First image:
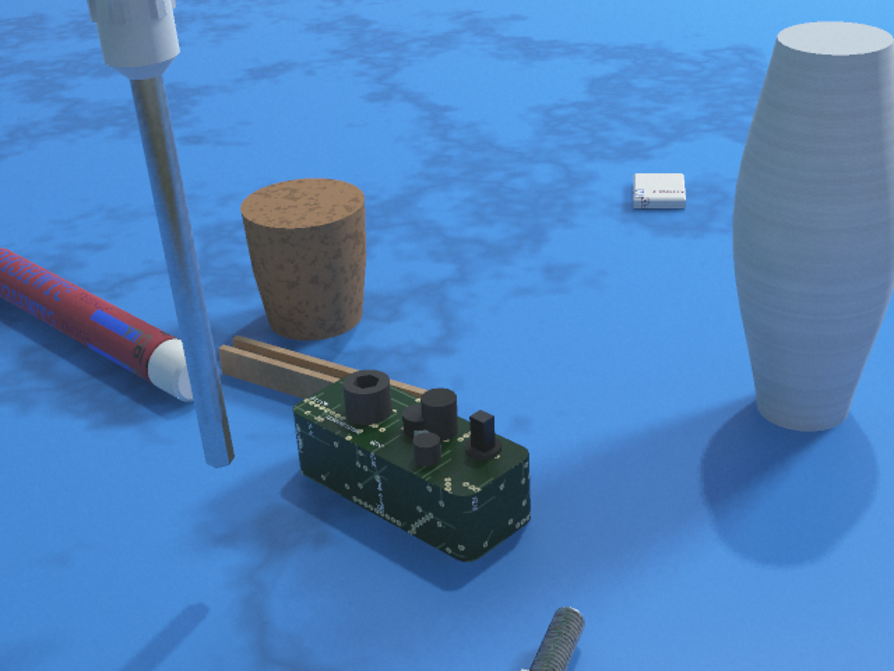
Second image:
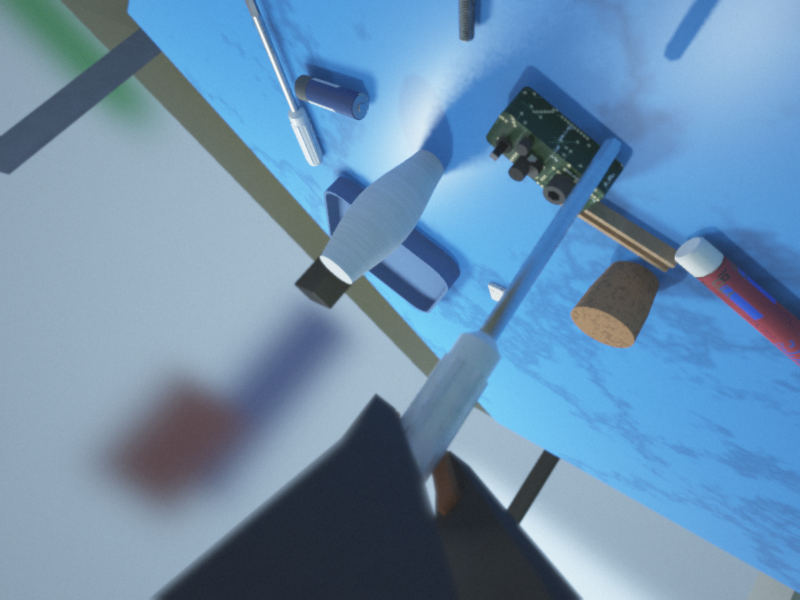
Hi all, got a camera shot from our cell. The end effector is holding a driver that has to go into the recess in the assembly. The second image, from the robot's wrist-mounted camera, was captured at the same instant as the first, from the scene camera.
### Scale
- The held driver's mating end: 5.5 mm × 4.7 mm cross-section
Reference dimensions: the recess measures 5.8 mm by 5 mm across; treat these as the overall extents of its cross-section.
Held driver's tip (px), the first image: (220, 461)
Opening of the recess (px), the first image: (366, 381)
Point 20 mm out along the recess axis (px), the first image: (358, 296)
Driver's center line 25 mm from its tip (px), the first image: (198, 345)
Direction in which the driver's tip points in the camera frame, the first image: [0.08, 0.89, 0.45]
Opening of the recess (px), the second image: (553, 195)
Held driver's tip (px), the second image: (613, 144)
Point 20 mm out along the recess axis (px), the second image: (526, 231)
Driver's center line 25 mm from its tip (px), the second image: (575, 201)
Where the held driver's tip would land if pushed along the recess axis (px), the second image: (615, 141)
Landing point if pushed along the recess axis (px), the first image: (221, 467)

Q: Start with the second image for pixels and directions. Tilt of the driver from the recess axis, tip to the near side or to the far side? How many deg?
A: 0°

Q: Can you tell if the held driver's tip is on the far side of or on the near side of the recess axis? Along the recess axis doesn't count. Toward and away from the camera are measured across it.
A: Near side

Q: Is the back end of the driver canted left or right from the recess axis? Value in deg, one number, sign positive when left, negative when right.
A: -2

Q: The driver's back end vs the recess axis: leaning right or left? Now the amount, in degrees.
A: 2° right

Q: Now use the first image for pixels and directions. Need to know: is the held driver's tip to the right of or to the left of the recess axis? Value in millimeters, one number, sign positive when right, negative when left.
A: -30

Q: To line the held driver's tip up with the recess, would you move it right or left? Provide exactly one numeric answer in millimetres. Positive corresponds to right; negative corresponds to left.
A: 30
